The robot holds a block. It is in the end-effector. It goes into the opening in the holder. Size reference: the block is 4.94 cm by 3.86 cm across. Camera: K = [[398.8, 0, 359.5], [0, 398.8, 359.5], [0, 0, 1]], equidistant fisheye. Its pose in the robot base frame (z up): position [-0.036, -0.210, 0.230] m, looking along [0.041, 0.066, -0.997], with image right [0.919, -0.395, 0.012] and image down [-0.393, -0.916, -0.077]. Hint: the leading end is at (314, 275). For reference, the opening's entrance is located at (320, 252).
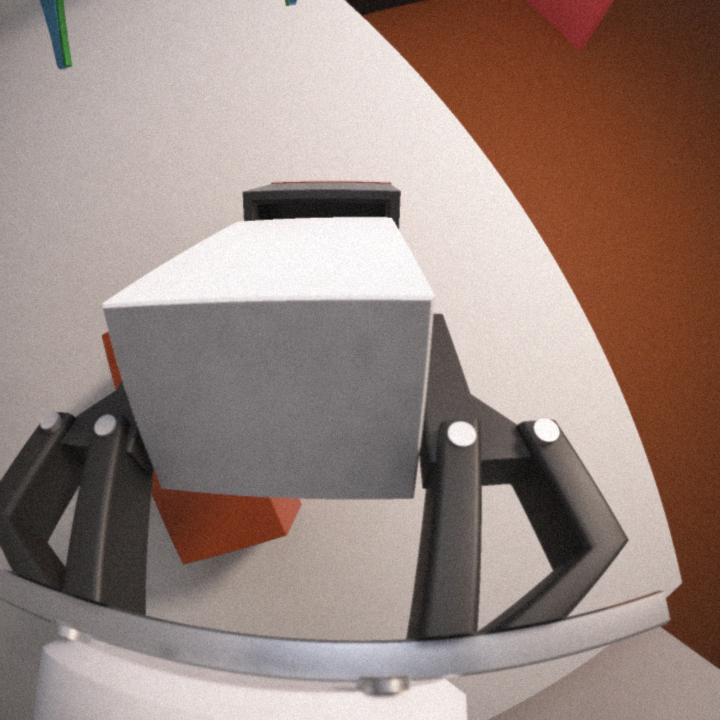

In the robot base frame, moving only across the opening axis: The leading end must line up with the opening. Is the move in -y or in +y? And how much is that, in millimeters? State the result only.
+y, 1.5 mm
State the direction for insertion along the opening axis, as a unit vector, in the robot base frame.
[0.22, 0.49, -0.84]
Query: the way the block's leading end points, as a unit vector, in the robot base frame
[0.22, 0.49, -0.84]
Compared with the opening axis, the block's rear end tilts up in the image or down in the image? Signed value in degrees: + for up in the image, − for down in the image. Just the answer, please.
0
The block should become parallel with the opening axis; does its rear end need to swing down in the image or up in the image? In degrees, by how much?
0°
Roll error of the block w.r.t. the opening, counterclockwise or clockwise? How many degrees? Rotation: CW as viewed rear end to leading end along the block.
counterclockwise, 1°
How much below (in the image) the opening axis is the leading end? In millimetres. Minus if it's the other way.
1.5
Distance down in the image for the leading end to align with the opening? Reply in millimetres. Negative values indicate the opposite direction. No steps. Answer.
-1.5
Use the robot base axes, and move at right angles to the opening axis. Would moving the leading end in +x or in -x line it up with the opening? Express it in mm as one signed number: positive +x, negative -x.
-0.2
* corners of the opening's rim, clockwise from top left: (256, 205), (385, 204), (381, 300), (261, 298)
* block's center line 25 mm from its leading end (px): (305, 300)
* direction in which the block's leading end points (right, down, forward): [0.00, -0.47, 0.88]
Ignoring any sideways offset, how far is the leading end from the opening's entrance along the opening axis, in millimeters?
Hard to tell when looking along the axis: probably 16 to 33 mm. A side view would settle it.
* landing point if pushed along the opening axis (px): (322, 256)
